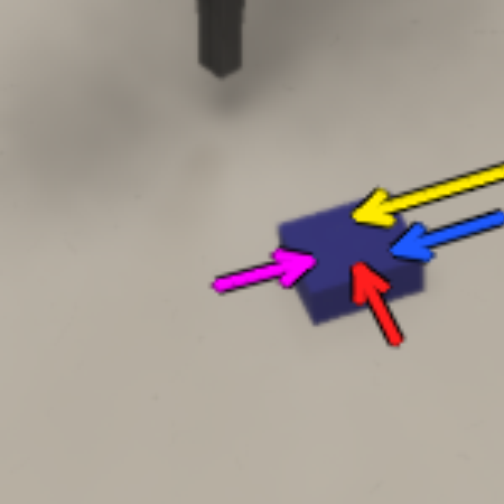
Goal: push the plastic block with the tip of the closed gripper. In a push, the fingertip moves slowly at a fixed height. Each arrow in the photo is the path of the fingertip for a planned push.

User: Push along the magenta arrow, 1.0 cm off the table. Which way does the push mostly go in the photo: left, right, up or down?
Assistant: right

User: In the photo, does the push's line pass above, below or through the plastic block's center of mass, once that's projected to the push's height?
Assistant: Through it

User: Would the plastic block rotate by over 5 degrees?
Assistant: No
